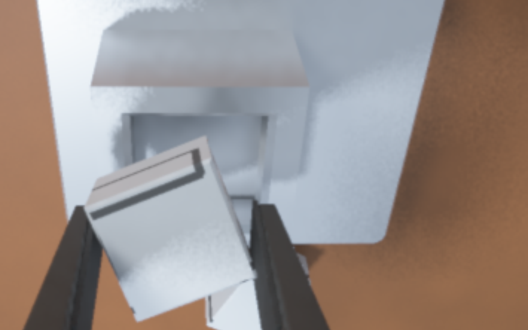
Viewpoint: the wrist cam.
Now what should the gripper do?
Swing the gripped piece's tail end 21° further from the camera, pivoting on its leading end. Roll it 22° clockwise, as seen from its tail end. Move the gripped piece 0.60 cm to the right. Then guide it straight in.

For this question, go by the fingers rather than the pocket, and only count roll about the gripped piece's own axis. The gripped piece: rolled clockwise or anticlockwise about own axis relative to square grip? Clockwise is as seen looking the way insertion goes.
Anticlockwise
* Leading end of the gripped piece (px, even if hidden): [172, 208]
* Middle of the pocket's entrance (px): [198, 177]
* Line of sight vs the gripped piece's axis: 17°
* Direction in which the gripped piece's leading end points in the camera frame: [-0.02, -0.32, 0.95]
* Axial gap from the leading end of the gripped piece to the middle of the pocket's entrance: 1.08 cm
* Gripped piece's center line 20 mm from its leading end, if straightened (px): [171, 268]
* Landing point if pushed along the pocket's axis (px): [173, 181]
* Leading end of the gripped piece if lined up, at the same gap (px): [199, 204]
